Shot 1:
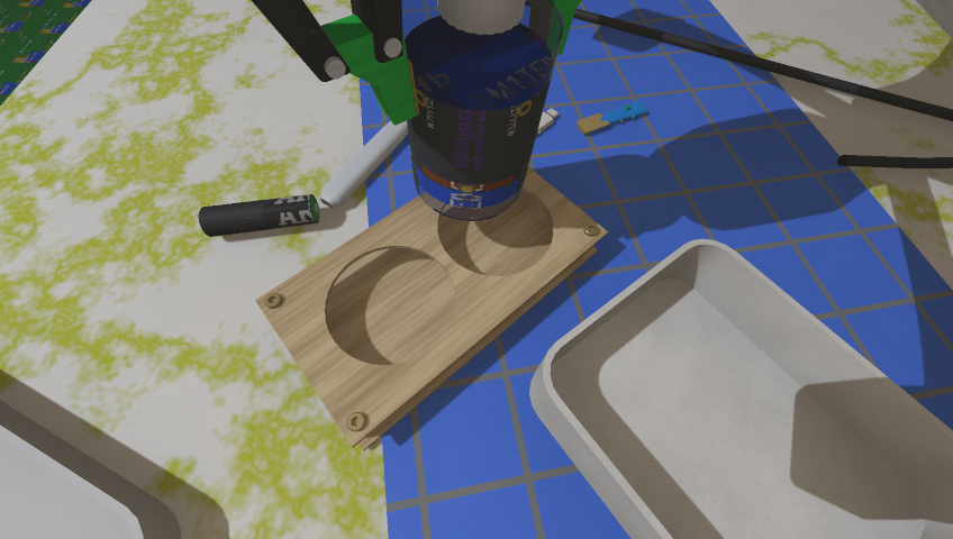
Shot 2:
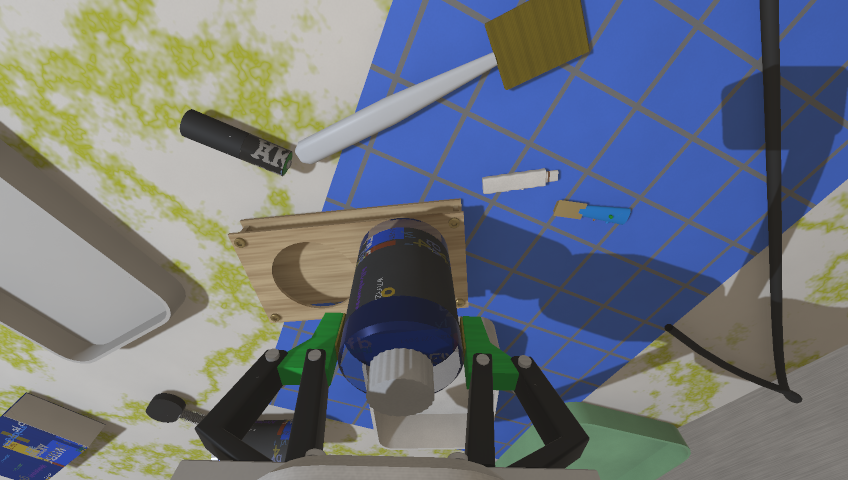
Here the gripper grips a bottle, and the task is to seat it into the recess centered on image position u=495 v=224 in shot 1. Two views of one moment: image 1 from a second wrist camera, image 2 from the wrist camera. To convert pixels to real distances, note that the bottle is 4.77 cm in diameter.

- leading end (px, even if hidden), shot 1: (468, 178)
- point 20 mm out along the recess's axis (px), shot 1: (498, 196)
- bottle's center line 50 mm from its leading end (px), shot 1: (476, 76)
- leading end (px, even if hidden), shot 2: (404, 253)
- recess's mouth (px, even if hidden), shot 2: (407, 269)
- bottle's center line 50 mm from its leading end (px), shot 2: (402, 324)
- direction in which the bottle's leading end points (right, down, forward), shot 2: [-0.03, -0.58, 0.82]
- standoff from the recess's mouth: 12 mm
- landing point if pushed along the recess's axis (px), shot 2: (405, 241)
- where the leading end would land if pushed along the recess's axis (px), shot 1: (468, 196)

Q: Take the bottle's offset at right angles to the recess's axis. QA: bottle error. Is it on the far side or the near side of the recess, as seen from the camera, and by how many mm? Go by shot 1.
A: Far side, 16 mm

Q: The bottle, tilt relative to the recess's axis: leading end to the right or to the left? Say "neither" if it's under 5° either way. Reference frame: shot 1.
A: neither

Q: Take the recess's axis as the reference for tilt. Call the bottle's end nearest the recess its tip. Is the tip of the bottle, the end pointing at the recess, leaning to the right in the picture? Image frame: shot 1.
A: No

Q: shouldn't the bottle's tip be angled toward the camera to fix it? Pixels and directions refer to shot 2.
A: no

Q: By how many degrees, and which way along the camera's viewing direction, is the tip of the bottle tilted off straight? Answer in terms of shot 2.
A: 2° toward the camera
